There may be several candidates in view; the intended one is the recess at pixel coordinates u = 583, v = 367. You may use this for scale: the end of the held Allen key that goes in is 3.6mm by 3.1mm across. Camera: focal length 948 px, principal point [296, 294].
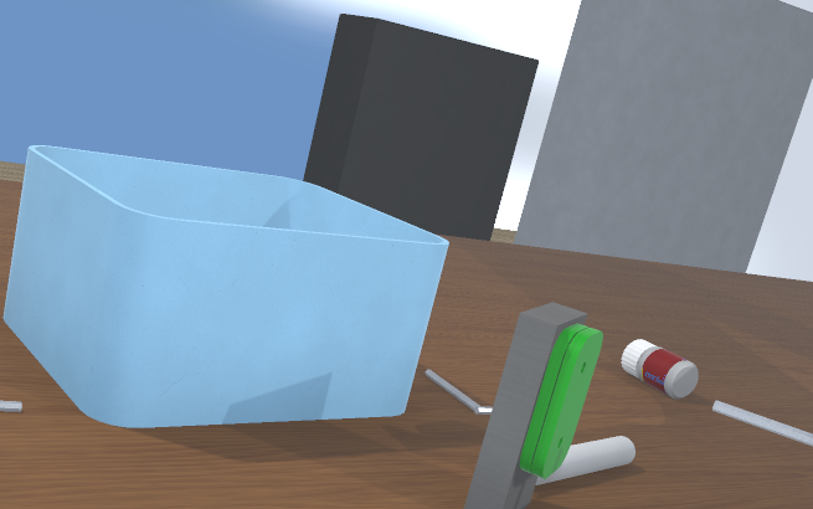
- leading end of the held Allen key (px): [713, 405]
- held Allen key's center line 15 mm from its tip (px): [763, 422]
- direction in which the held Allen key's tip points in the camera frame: [-0.82, -0.31, 0.49]
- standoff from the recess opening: 40 mm
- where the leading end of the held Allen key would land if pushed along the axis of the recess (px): [591, 361]
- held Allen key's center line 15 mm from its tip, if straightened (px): [763, 422]
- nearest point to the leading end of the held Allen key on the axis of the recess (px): [708, 412]
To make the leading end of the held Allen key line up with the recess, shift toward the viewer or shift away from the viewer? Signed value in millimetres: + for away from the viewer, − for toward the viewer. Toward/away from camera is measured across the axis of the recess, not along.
-9
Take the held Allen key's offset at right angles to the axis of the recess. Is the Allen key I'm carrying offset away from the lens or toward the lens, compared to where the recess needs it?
It's offset away from the lens.
